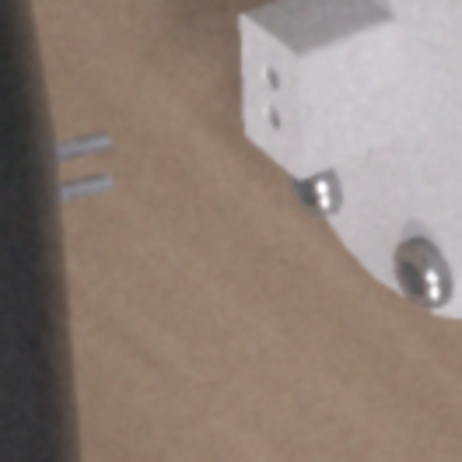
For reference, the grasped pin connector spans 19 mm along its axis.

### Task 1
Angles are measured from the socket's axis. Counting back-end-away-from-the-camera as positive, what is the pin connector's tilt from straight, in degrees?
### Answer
6 degrees

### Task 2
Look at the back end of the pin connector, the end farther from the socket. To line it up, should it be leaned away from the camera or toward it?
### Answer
Toward it

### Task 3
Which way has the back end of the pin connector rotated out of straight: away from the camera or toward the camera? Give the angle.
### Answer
Away from the camera, 6°

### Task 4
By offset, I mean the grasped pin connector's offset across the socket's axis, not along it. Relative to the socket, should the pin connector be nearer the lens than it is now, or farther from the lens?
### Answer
Farther

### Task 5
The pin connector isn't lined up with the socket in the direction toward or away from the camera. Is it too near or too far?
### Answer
Too near

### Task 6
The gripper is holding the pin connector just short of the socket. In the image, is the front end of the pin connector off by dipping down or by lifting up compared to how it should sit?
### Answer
down

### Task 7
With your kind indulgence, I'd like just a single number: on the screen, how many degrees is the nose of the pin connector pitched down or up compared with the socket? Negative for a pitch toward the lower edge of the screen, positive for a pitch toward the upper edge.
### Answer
-8°

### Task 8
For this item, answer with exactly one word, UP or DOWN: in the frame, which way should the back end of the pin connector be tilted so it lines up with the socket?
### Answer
DOWN
